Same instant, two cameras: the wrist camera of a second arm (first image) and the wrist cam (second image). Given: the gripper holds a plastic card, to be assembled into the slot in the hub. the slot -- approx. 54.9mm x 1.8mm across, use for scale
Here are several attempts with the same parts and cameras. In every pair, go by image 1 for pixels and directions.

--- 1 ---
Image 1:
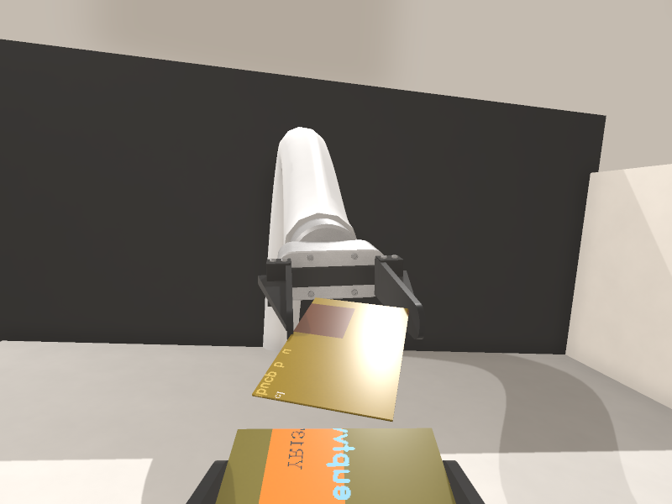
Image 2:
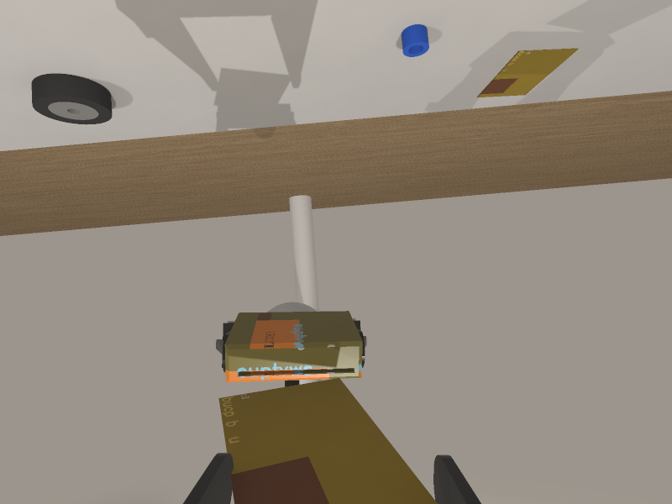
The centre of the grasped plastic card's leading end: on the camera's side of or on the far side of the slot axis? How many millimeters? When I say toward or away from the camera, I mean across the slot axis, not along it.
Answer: Camera's side, 1.4 mm

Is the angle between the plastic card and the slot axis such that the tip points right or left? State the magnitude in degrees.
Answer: Left, 14.3°

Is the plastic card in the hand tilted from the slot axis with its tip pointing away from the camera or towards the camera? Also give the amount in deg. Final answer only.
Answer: Away, 0.8°

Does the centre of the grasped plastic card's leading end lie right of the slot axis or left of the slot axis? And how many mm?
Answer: Left, 6.7 mm

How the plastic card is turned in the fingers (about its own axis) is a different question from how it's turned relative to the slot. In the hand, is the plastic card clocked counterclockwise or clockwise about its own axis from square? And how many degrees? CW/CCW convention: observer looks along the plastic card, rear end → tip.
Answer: Clockwise, 0.2°

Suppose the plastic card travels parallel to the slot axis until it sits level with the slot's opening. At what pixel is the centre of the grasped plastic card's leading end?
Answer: (318, 432)

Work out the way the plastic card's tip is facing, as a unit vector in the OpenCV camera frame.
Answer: [-0.24, 0.33, -0.91]

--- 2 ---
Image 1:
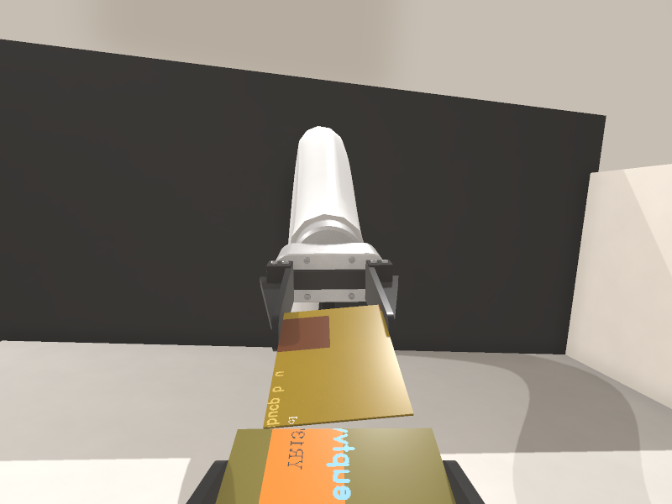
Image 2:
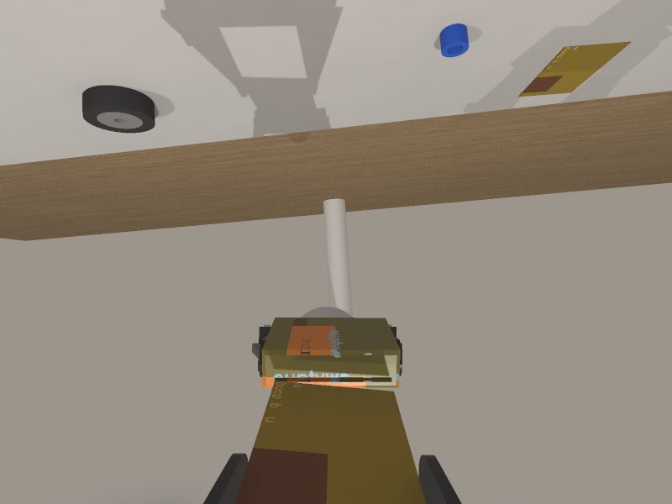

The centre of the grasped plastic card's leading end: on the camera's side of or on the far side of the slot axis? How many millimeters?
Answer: Camera's side, 0.2 mm

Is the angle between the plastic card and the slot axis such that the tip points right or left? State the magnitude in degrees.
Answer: Right, 1.4°

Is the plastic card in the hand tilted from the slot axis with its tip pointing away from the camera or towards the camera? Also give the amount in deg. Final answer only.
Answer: Away, 0.1°

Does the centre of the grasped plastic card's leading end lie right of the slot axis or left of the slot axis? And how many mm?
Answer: Right, 0.3 mm

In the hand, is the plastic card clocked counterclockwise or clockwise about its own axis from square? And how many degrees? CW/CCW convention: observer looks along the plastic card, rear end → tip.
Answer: Clockwise, 4.8°

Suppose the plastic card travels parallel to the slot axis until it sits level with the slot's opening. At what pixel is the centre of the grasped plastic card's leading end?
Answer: (338, 435)

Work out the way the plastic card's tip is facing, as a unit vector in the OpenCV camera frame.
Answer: [0.04, 0.33, -0.94]
